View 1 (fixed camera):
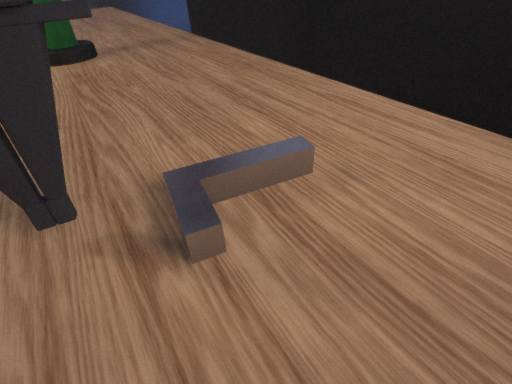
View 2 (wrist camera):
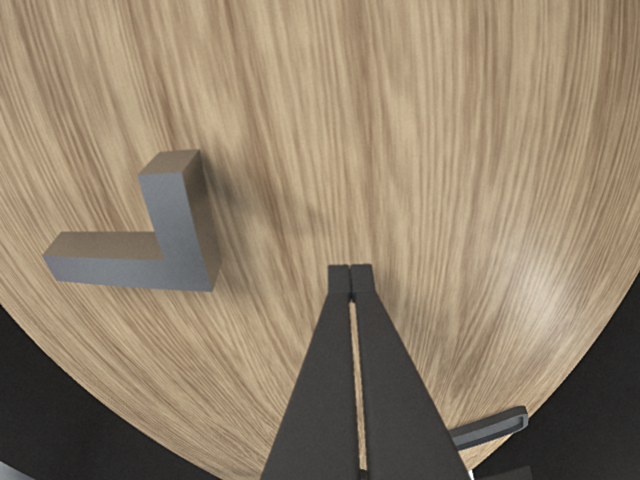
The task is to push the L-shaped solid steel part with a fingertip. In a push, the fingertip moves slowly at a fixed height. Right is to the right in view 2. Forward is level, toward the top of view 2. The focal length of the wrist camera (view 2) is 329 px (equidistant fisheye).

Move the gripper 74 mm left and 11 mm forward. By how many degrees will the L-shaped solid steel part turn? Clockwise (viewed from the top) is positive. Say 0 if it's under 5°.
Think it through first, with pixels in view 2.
The push goes from [349, 270] to [170, 248].
In view 2, it goes mostly left.
The center of mass is at [138, 245].
The push's line passes through the center of mass.
Pushing left, through the center of mass, slides it with almost no turn.
Answer: 0
